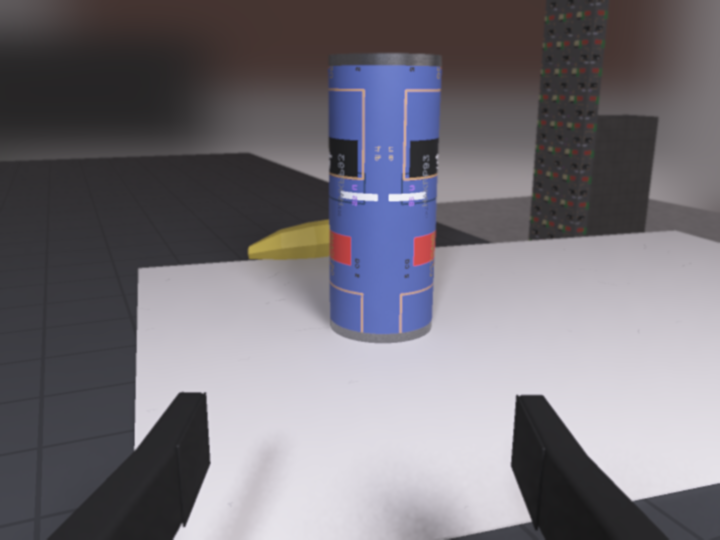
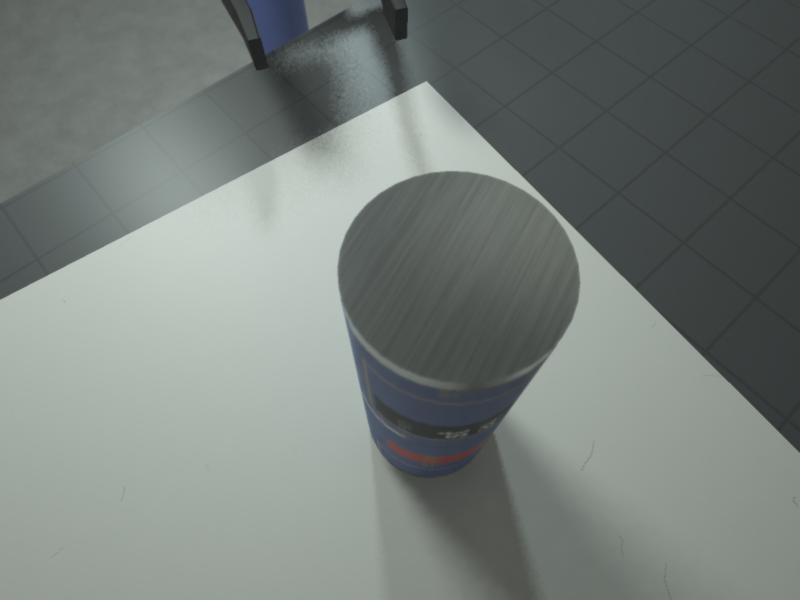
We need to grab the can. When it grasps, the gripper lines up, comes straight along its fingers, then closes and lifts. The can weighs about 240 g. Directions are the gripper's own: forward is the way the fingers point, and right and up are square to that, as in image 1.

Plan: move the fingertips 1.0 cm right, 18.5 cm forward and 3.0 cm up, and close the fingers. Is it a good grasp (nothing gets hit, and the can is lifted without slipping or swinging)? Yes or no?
Yes

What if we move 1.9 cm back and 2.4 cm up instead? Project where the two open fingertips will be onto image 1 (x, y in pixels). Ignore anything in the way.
(180, 363) and (542, 365)

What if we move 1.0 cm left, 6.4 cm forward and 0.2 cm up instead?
(221, 324) and (439, 325)

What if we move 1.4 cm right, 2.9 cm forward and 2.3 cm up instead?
(282, 295) and (549, 297)
